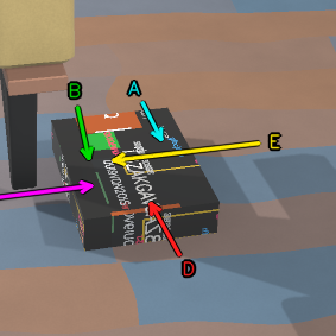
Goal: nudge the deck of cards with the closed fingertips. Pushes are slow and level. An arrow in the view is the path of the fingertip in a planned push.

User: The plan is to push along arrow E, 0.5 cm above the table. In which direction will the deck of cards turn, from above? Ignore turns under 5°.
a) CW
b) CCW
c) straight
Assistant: b
